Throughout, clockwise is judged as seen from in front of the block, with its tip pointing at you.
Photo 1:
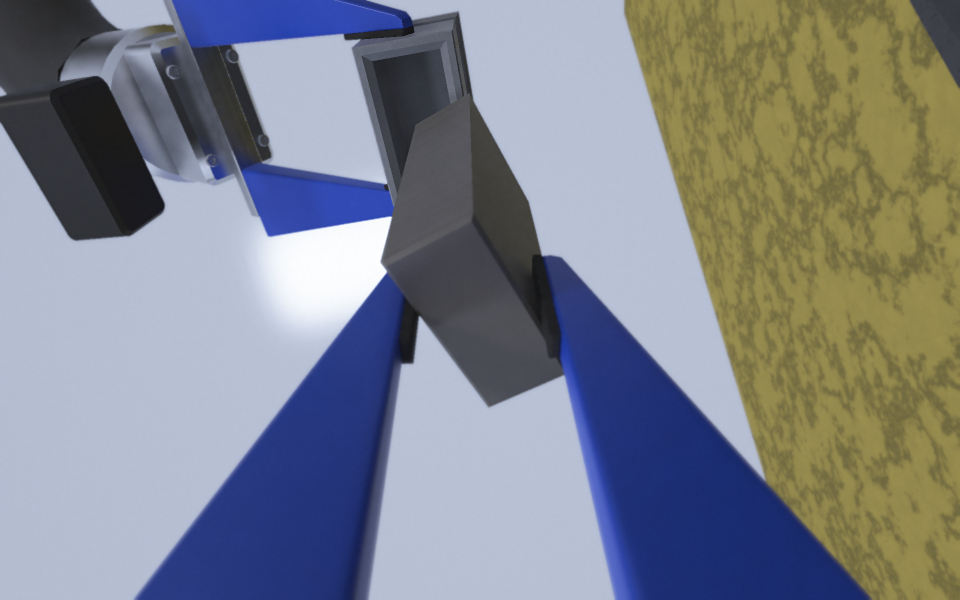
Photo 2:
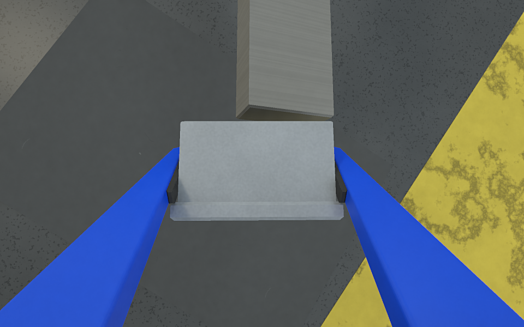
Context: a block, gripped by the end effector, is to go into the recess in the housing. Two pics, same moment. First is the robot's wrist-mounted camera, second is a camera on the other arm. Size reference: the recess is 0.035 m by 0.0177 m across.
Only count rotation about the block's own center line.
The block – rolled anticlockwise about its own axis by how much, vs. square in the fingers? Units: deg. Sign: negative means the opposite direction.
-27
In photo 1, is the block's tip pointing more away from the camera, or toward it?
Away
